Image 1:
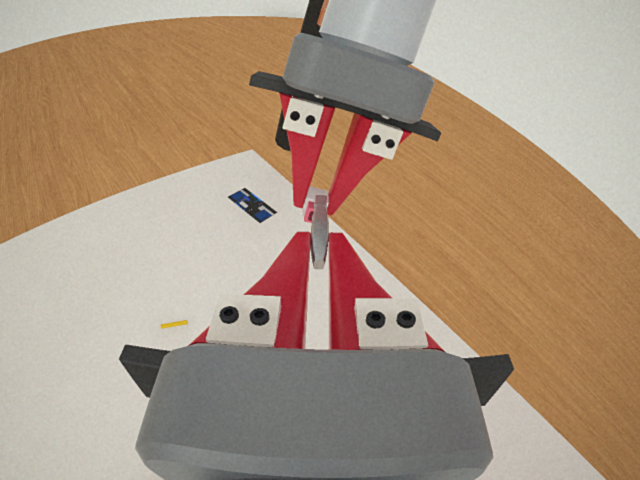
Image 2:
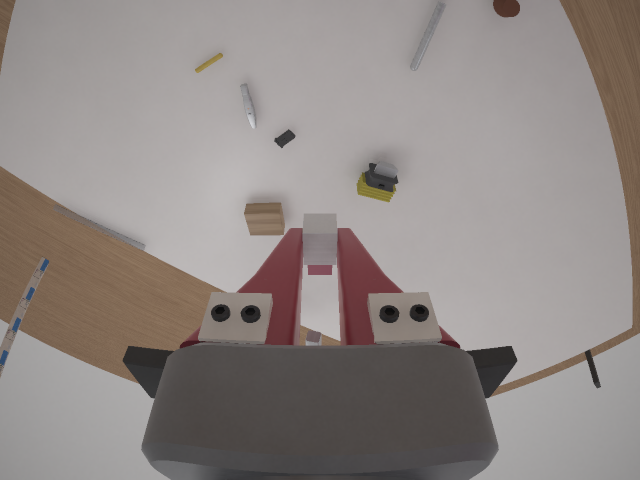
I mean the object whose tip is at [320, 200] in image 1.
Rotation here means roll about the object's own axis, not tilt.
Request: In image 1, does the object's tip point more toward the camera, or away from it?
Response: Away
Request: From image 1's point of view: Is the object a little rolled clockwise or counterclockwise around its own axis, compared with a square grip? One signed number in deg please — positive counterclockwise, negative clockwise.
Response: -3
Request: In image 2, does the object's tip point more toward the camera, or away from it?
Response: Toward
